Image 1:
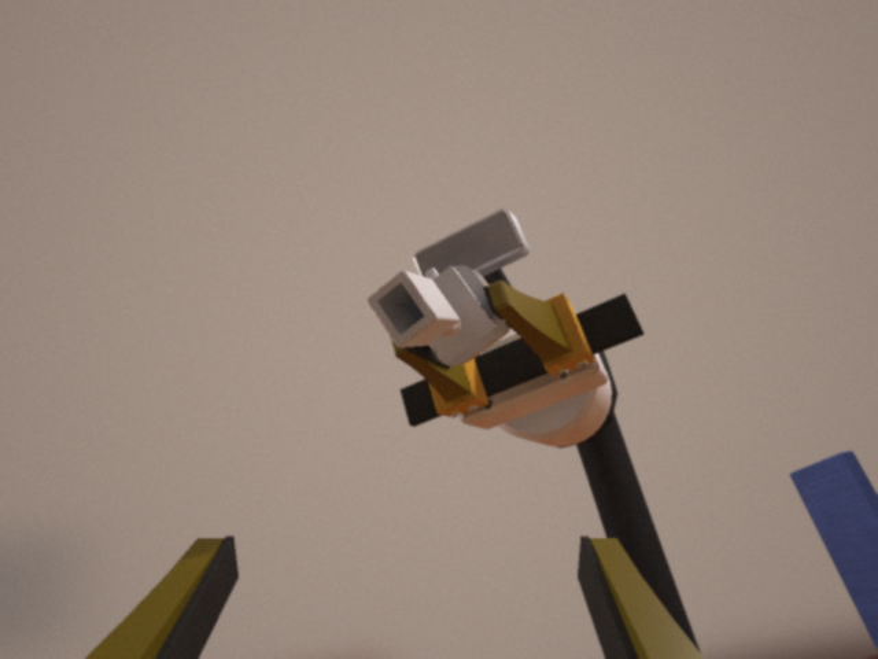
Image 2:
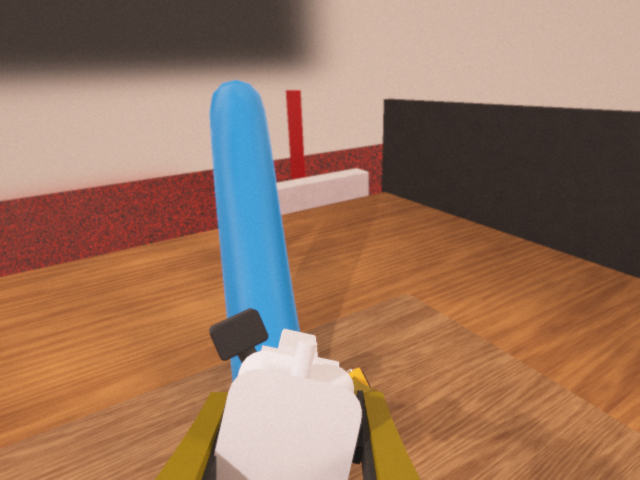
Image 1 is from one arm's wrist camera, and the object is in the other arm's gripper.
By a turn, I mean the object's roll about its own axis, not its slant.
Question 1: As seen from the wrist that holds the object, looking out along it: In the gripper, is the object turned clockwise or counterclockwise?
clockwise
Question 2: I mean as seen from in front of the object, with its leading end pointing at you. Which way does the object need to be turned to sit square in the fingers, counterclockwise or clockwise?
clockwise
